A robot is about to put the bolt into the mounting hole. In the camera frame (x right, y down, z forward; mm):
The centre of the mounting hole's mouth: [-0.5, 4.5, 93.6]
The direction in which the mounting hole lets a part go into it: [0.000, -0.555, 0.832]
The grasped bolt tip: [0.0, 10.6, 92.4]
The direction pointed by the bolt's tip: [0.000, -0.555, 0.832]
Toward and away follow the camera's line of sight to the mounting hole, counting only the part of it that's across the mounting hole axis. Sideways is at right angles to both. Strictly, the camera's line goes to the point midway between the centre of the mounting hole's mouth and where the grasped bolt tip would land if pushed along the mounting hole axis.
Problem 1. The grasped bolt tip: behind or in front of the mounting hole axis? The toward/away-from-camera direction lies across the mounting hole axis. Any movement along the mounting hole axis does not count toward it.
Behind

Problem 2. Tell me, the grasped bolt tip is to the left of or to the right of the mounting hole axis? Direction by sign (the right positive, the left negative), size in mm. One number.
0.5

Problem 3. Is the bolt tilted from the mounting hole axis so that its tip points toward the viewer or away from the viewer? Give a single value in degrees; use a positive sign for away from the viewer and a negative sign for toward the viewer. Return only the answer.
0
